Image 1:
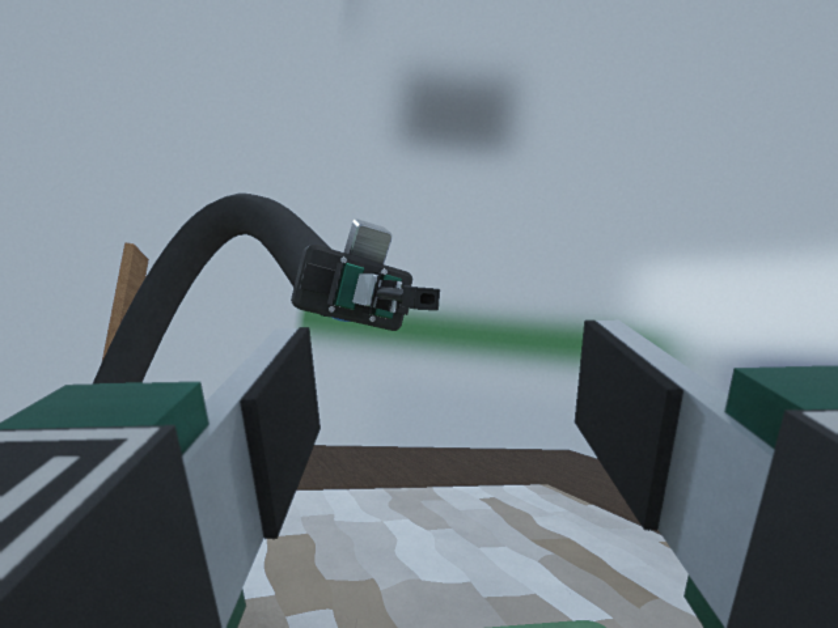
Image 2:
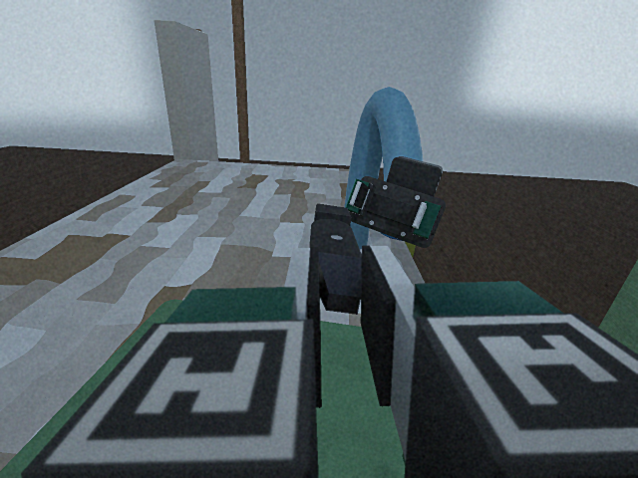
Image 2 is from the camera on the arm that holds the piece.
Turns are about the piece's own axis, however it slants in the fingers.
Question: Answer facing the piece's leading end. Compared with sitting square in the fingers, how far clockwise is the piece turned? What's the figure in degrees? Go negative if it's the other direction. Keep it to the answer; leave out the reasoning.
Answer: -10
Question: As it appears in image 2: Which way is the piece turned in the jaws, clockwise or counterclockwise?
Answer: clockwise
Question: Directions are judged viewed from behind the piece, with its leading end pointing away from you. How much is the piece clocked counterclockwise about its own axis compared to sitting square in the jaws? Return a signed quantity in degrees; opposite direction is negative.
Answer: -10
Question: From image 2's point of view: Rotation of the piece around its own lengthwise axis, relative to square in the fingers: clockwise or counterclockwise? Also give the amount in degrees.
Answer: clockwise, 10°
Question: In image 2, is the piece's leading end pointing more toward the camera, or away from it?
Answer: away
